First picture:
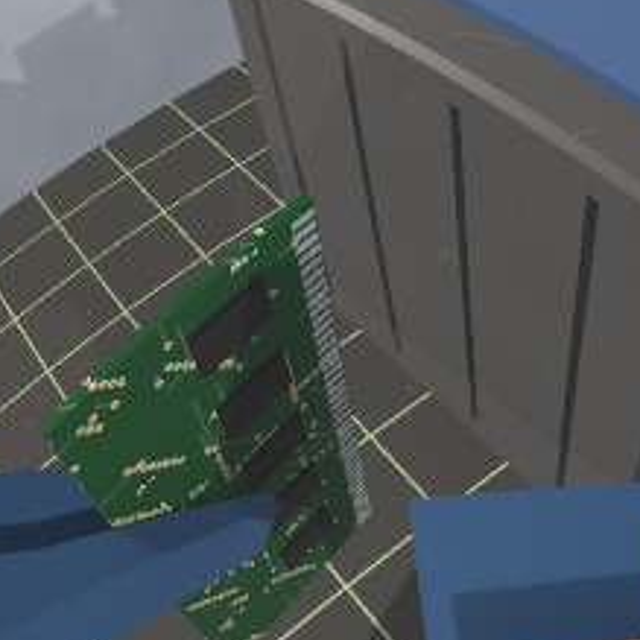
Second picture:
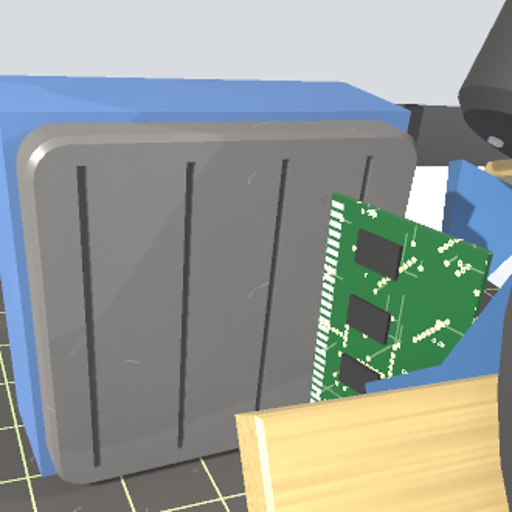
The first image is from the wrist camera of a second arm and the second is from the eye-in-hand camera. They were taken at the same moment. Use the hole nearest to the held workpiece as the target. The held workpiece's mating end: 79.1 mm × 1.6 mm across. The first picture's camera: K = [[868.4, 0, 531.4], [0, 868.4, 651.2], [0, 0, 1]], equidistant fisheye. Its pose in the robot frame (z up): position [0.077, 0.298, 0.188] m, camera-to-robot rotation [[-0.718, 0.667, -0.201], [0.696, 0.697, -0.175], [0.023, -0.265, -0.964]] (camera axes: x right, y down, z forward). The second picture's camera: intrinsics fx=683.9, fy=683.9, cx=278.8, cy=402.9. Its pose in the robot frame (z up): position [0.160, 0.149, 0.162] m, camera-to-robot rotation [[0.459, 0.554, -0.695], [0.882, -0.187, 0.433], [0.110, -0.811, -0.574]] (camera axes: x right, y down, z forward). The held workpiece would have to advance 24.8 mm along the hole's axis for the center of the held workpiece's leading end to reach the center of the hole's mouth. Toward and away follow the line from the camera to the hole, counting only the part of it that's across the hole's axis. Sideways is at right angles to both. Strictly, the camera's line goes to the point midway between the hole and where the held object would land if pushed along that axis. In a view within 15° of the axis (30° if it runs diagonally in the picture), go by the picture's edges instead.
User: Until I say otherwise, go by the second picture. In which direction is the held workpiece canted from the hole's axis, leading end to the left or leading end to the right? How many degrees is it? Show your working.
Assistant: Leading end at [315, 360]
10 mm back along its center line: [343, 378]
If it were straight, that would be at [337, 383]
The difference has a component of 7.5 px to the right
At about 4.41 px/mm, that's 7.5 / 4.41 = 1.7 mm
Its back end leans asin(1.7 / 10) = 10° that way, so its leading end points to the left
=> 10° left
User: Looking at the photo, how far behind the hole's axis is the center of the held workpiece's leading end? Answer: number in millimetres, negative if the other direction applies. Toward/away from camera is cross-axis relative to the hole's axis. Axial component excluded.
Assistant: 0.0
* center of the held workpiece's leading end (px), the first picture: [344, 388]
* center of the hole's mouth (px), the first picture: [466, 298]
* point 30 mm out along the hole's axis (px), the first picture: [318, 410]
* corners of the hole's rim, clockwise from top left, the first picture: [449, 111], [460, 117], [478, 421], [471, 415]
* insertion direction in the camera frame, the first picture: [0.72, -0.67, 0.20]
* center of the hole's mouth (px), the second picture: [269, 312]
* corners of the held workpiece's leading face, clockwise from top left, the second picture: [331, 201], [336, 200], [304, 484], [299, 486]
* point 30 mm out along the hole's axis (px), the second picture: [327, 372]
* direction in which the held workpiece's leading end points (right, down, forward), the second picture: [-0.60, -0.46, 0.65]
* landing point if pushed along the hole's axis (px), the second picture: [269, 312]
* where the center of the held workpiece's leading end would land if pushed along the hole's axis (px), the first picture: [466, 297]
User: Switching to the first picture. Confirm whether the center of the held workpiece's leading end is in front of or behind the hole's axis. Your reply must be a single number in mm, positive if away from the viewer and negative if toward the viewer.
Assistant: 0.0
